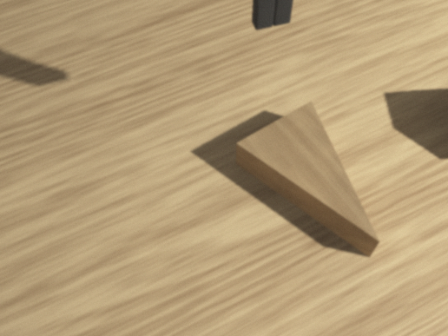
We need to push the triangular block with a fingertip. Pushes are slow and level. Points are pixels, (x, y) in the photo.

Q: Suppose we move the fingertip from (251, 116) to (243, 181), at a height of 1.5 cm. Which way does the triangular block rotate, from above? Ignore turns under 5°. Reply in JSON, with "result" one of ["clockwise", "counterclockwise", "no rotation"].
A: {"result": "counterclockwise"}
